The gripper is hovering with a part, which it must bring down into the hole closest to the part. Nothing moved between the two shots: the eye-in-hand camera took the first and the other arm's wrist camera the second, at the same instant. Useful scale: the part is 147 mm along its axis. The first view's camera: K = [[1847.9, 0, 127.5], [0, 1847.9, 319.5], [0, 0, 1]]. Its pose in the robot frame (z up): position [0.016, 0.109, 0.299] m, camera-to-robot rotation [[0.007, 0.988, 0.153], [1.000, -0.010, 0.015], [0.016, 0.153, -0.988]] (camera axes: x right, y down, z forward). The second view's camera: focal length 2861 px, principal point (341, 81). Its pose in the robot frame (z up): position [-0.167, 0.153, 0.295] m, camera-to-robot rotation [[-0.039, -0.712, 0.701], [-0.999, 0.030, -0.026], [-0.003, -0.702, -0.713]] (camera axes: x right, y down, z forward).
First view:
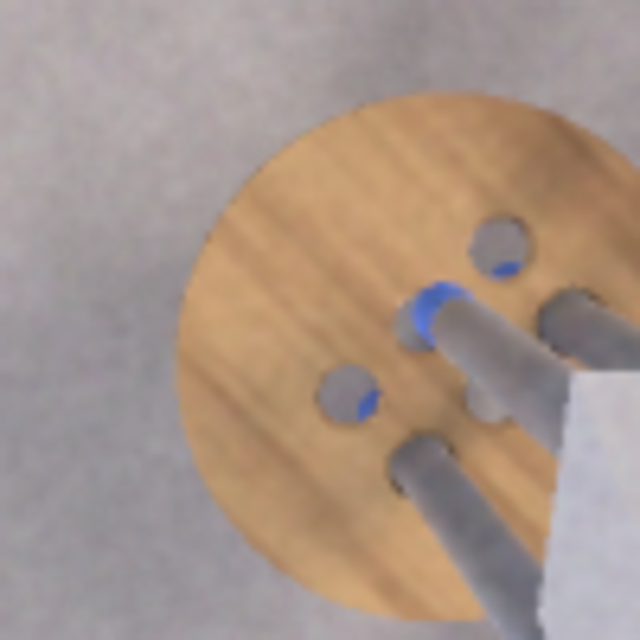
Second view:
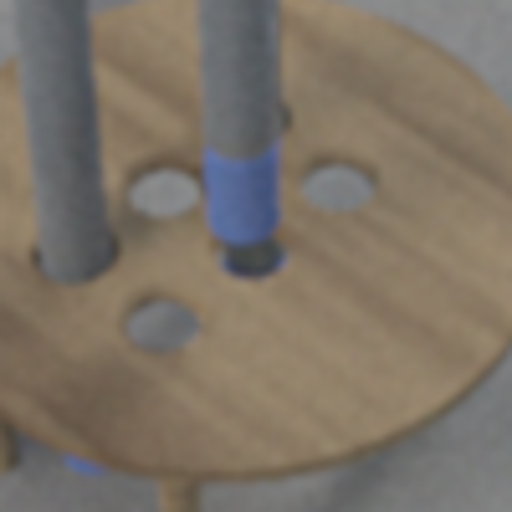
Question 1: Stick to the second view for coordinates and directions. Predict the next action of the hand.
Move the part 0.8 mm right and 3.0 mm away from the camera. Then guide it straight in.
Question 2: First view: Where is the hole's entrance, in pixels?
(425, 324)
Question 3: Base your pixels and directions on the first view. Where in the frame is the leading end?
(441, 311)
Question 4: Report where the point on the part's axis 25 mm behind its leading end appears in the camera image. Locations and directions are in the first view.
(478, 340)
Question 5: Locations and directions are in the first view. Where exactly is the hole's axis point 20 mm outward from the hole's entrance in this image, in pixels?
(452, 347)
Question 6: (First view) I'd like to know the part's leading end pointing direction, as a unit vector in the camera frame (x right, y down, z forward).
[-0.02, -0.15, 0.99]
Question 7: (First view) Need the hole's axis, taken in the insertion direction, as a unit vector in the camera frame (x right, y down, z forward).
[-0.02, -0.15, 0.99]
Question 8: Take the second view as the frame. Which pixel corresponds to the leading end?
(244, 222)
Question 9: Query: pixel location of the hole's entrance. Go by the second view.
(252, 246)
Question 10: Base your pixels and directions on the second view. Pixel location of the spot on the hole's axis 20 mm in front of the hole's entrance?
(247, 130)
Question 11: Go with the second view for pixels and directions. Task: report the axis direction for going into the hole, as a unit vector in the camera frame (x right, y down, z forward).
[0.00, 0.70, 0.71]
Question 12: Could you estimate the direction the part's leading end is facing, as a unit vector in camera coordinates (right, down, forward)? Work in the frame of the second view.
[0.00, 0.70, 0.71]
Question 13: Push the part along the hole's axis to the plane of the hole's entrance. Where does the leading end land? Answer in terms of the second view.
(246, 266)
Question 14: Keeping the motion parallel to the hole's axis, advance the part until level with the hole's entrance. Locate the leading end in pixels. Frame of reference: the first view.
(431, 303)
